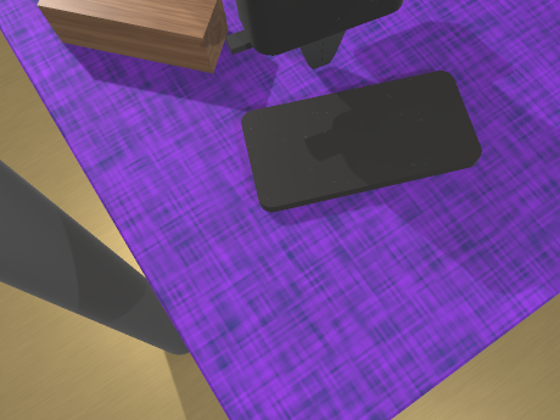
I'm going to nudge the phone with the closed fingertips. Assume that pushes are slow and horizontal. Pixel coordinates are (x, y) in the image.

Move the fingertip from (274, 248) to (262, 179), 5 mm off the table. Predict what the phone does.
It slides, and turns clockwise by about 15° (seen from above).
